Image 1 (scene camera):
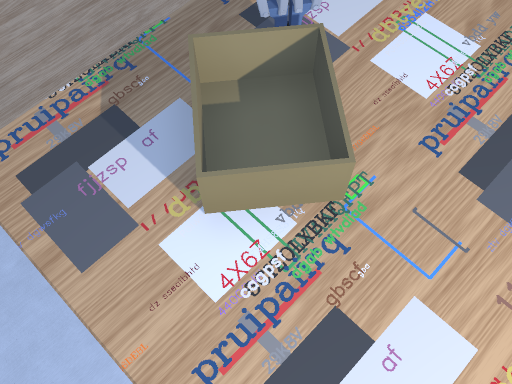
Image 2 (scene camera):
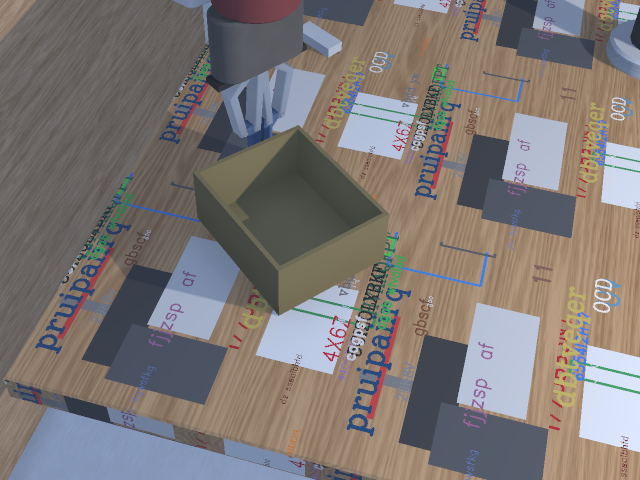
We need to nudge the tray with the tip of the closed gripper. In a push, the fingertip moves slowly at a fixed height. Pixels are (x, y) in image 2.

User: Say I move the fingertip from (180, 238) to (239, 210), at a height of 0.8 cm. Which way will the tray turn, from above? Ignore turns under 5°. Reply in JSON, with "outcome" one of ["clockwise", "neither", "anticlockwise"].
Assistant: {"outcome": "clockwise"}
